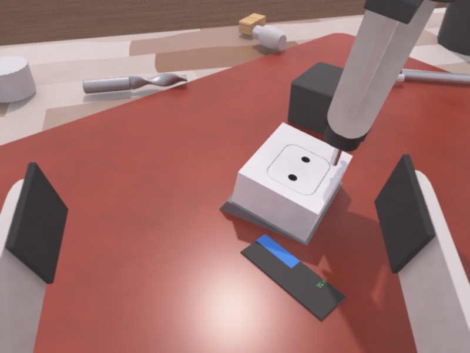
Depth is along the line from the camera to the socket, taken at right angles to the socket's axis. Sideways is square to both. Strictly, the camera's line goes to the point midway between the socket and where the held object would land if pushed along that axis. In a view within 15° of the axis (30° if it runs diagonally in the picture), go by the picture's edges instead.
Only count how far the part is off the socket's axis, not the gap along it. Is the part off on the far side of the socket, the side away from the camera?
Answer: Yes

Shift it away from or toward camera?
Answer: Toward

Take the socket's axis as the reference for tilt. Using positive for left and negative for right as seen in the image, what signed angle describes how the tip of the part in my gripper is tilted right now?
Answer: -4°

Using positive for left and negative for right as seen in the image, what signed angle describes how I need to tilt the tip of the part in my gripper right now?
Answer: 4°

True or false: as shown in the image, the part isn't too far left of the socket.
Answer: True

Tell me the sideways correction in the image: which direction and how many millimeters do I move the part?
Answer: Left, 17.5 mm
